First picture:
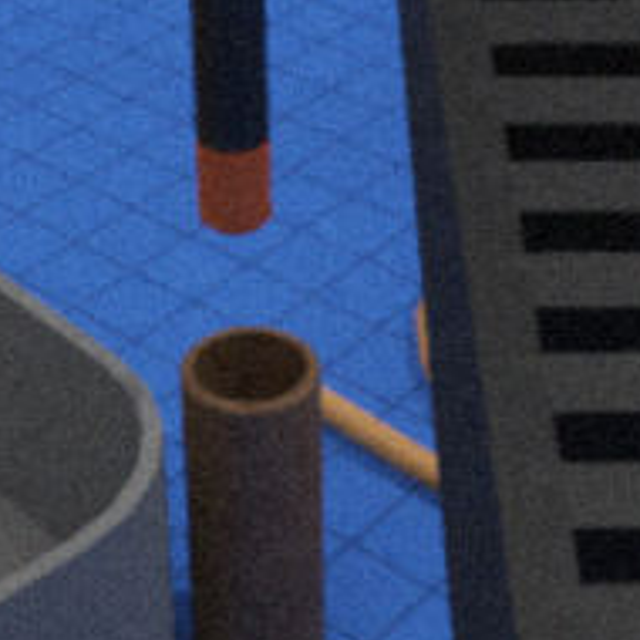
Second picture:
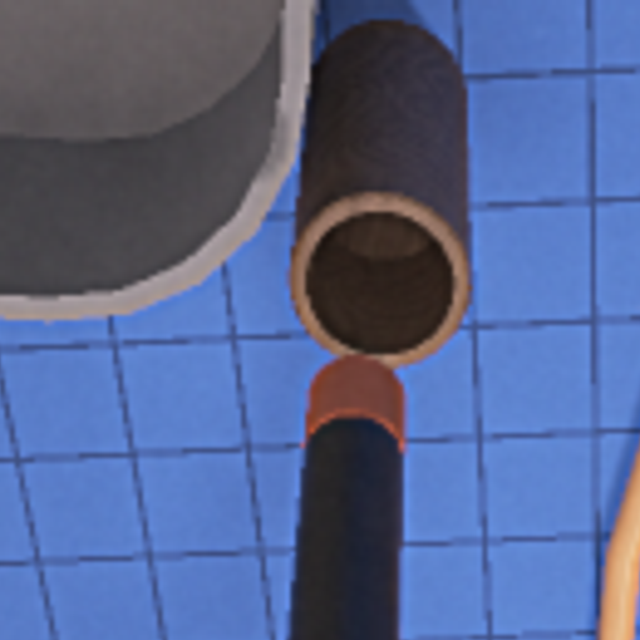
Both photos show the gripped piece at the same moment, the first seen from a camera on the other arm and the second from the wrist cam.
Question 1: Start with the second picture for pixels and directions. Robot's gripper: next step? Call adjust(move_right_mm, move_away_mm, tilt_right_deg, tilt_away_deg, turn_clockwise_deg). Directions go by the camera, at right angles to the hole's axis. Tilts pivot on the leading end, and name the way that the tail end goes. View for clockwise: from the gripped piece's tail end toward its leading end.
adjust(1.7, -0.1, 0, 0, 0)
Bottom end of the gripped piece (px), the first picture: [235, 219]
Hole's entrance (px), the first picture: [250, 366]
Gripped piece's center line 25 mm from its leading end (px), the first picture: [229, 39]
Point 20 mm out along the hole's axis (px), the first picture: [245, 232]
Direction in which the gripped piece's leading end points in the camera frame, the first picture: [0.04, 0.92, 0.39]
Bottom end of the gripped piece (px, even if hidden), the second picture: [357, 395]
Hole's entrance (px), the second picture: [380, 285]
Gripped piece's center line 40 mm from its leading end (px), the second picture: [343, 637]
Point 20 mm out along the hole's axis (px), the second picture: [375, 382]
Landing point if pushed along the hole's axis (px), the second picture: [363, 284]
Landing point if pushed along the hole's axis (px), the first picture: [240, 372]
